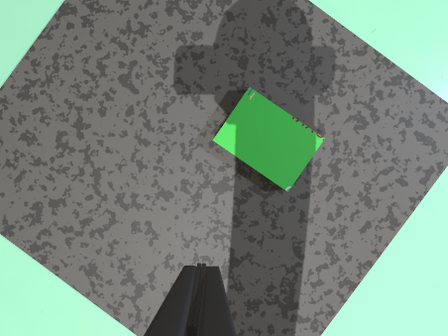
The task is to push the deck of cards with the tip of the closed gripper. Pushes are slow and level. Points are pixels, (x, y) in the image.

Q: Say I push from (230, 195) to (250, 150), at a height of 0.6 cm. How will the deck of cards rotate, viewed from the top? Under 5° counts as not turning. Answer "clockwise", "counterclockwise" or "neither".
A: clockwise
